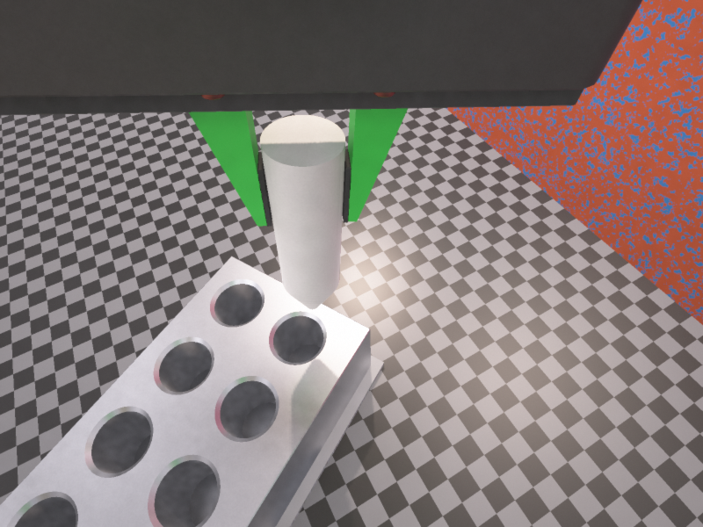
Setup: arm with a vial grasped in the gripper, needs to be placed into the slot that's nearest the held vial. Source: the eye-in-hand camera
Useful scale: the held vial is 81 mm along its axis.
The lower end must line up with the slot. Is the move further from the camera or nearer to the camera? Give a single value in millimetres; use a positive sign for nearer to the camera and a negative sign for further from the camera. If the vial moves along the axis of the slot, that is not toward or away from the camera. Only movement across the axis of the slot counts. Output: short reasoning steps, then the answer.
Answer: Lower end at (312, 304), slot at (297, 337)
Gap along the axis ≈ 23.6 mm
Pushed straight in, it lands at (318, 328)
Its miss has a component of 1.5 px further from the camera
Scale that way ≈ 1.94 px/mm
Offset = 1.5 / 1.94 = 0.8 mm
Answer: 0.8
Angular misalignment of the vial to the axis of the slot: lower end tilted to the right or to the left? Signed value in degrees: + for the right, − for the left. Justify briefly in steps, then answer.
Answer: Lower end at (312, 304)
50 mm back along its center line: (307, 222)
If it were straight, that would be at (293, 227)
The difference has a component of 15.6 px to the right
At about 3.16 px/mm, that's 15.6 / 3.16 = 4.9 mm
Its upper end leans asin(4.9 / 50) = 6° that way, so its lower end points to the left
Answer: -6
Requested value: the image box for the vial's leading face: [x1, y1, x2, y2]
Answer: [306, 298, 319, 309]
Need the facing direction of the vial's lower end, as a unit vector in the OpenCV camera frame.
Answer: [-0.05, 0.60, 0.80]
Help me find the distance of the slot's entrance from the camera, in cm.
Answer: 18.8 cm
